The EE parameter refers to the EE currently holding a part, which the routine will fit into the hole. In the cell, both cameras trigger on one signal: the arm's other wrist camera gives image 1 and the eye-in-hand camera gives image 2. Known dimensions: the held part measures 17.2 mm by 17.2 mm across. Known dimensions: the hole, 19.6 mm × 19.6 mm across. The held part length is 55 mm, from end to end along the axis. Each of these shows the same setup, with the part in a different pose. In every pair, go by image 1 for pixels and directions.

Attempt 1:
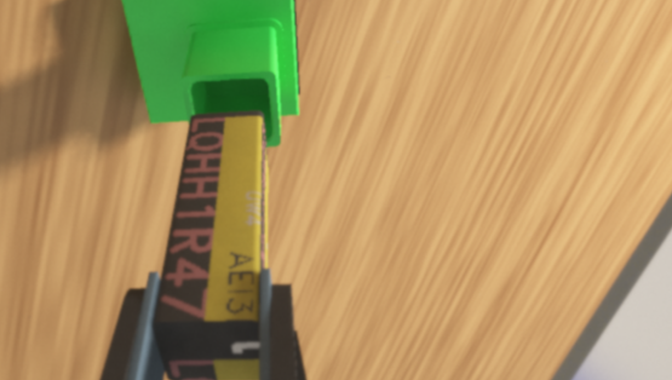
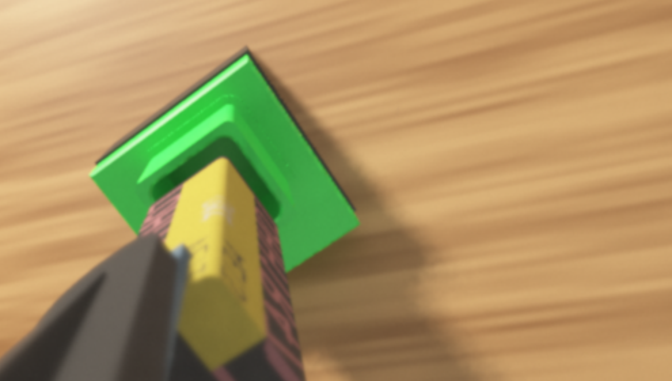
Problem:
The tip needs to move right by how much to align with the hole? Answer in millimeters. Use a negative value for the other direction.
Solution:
0
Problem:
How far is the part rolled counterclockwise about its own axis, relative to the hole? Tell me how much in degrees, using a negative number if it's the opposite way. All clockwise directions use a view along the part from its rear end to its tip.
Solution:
0
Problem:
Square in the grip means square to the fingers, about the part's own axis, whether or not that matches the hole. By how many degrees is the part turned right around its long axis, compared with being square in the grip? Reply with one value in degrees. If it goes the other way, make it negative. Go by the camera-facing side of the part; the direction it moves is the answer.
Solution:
0
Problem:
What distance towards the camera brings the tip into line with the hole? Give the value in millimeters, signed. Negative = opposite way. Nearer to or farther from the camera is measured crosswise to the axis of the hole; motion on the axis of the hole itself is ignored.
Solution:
0
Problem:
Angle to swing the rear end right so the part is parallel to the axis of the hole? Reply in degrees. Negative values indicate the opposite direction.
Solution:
0
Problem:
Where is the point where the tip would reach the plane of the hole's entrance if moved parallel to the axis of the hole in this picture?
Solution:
[232, 113]

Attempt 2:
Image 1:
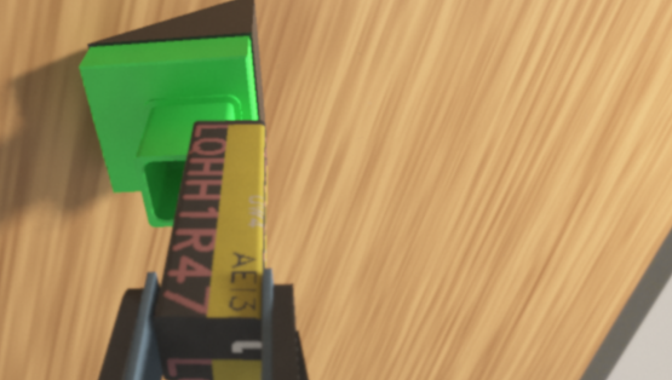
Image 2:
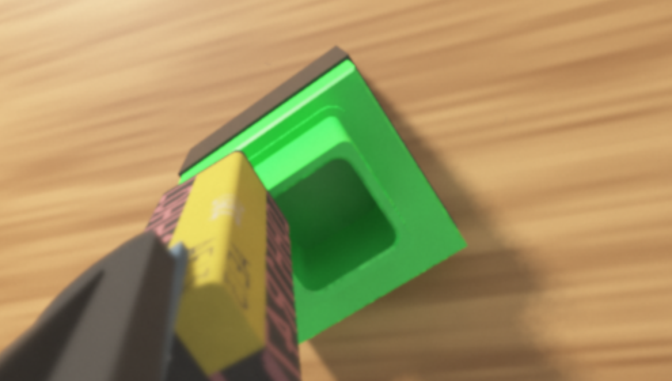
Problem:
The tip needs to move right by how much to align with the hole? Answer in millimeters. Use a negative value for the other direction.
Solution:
-9
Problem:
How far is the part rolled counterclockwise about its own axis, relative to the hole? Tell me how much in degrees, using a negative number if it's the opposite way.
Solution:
-3
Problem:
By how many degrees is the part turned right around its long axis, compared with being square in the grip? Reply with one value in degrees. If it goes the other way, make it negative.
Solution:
3
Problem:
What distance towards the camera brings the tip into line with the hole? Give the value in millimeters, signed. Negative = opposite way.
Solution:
-16
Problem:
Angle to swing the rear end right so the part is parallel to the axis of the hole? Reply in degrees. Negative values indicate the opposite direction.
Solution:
0
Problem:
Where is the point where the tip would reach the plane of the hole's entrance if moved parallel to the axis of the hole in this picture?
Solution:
[231, 148]

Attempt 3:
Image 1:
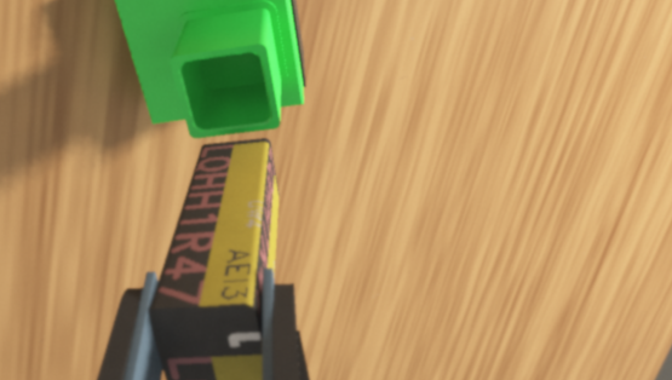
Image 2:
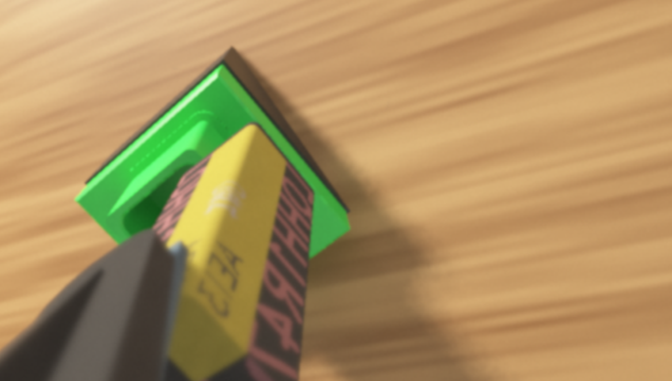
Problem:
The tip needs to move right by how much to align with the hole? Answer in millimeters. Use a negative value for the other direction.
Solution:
-6
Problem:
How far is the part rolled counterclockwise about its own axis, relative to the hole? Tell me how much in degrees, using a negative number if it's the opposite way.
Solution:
-1
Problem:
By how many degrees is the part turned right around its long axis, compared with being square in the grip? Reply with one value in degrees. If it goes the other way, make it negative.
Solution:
-4
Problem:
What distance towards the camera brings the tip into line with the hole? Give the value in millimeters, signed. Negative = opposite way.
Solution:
16
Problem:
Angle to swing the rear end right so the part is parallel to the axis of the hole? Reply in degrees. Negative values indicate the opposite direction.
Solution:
2
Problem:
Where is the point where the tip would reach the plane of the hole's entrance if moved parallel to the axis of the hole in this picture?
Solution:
[242, 150]

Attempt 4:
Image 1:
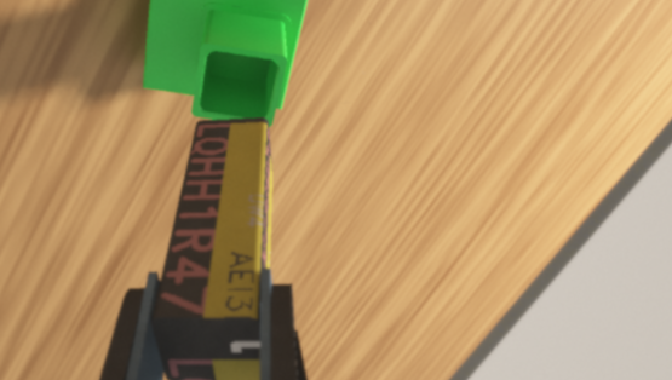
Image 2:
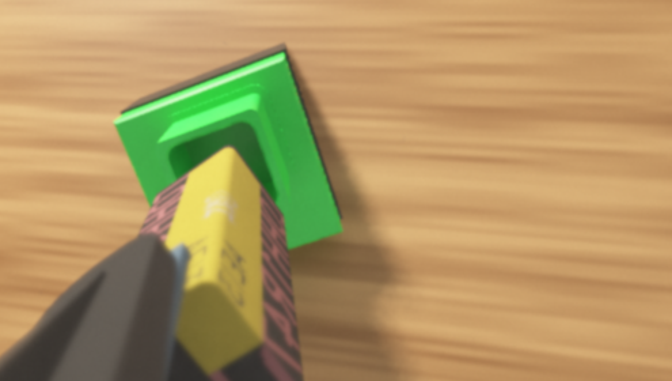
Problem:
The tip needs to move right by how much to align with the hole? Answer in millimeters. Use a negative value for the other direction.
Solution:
0
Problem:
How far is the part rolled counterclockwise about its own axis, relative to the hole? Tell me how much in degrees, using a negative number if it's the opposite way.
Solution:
15
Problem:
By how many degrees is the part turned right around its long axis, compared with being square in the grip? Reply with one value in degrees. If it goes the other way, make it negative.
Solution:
0
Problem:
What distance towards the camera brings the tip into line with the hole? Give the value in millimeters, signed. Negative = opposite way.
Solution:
2
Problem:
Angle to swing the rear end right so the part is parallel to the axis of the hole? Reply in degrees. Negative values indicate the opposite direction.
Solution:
2
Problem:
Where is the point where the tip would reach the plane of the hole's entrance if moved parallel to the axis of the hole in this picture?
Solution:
[238, 93]
